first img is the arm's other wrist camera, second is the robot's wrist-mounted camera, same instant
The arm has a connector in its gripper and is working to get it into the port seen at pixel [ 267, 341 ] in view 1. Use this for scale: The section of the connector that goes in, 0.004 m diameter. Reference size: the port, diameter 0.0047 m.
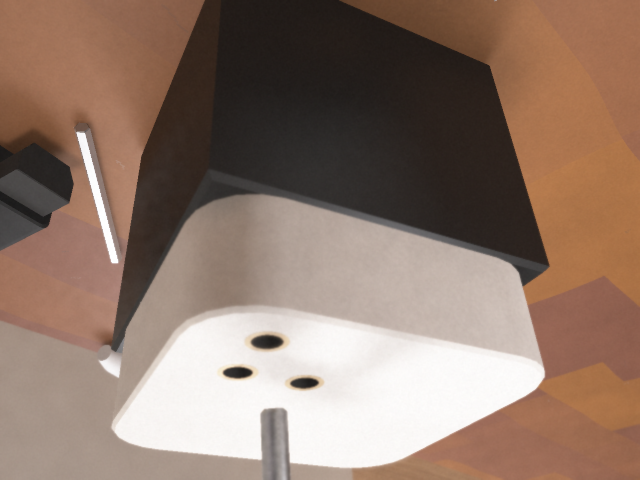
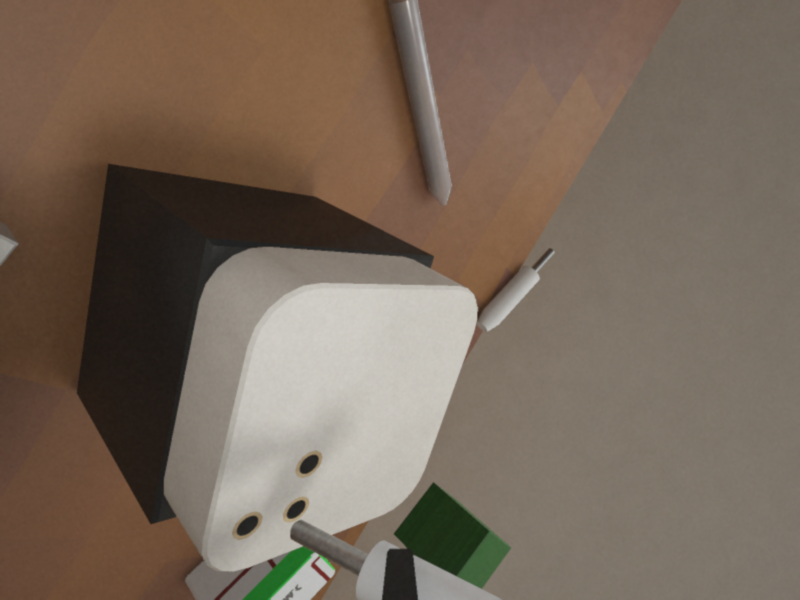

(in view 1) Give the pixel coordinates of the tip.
[273, 408]
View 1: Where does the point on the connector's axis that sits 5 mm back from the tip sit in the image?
[275, 444]
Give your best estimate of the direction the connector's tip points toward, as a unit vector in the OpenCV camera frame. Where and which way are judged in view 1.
[-0.06, -0.96, 0.28]
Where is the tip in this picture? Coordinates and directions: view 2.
[294, 528]
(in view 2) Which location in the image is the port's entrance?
[247, 525]
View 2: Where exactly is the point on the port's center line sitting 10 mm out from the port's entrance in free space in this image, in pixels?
[273, 561]
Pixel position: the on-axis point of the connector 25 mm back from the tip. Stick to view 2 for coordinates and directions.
[406, 588]
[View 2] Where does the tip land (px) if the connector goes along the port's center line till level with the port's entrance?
[275, 504]
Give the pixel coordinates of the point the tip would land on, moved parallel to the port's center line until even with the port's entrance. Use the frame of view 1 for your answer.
[273, 360]
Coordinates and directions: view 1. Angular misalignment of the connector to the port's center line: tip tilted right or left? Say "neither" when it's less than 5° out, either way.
neither
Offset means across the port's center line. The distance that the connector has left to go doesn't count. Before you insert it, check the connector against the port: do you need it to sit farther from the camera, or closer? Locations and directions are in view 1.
Closer
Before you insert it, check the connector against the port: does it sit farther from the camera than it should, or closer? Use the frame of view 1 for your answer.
Farther
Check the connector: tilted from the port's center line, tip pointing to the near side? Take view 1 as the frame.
Yes
